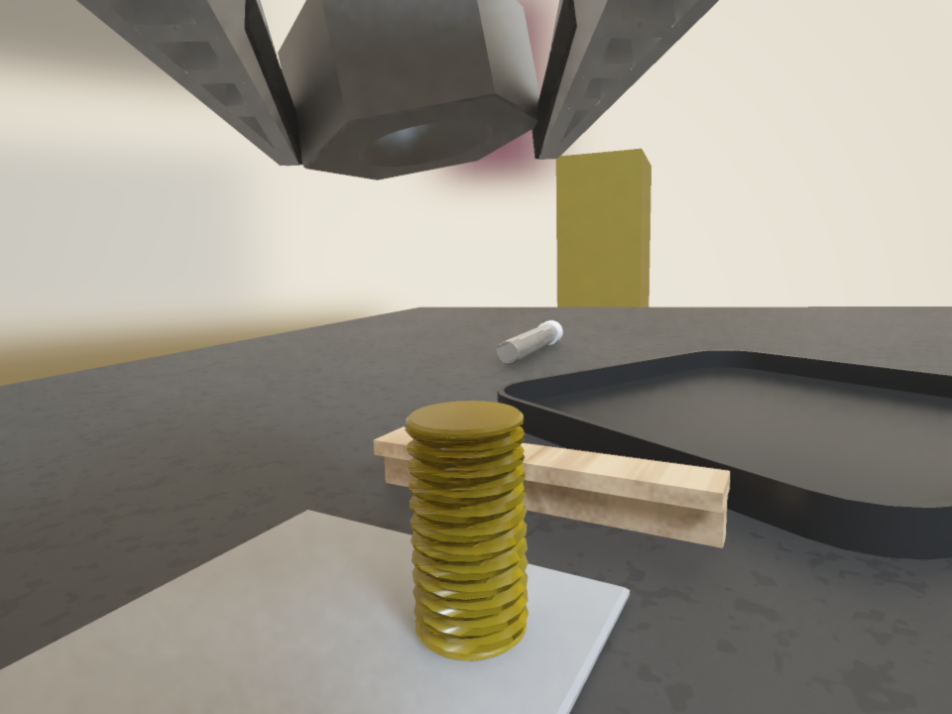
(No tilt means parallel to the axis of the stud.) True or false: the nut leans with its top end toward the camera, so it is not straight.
False

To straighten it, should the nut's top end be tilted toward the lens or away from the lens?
Toward the lens, 4 degrees.

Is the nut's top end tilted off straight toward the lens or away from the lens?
Away from the lens, 4 degrees.

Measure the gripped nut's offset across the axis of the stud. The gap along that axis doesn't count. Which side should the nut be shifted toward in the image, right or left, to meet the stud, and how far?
Right, 4.5 mm

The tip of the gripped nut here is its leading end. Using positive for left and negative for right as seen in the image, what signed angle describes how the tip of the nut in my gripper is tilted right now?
-10°

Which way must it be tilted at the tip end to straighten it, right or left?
left

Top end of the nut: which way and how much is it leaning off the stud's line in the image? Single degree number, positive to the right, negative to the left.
-10°
